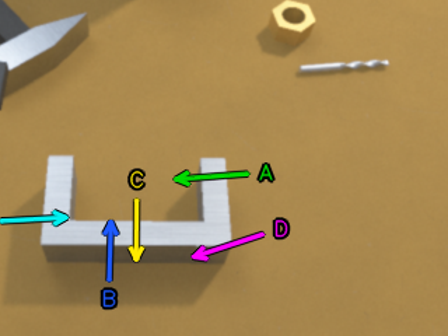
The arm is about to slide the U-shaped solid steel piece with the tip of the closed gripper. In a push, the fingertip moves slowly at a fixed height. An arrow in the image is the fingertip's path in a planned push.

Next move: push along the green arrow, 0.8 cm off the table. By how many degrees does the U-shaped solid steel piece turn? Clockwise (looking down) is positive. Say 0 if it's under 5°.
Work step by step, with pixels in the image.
The push goes from [247, 173] to [176, 179].
In the image, it goes mostly left.
The center of mass is at [136, 222]. Projected to the push's height, it's at [136, 227].
The push's line passes above the center of mass.
Pushing left, above the center of mass, turns it counterclockwise.
Answer: -13
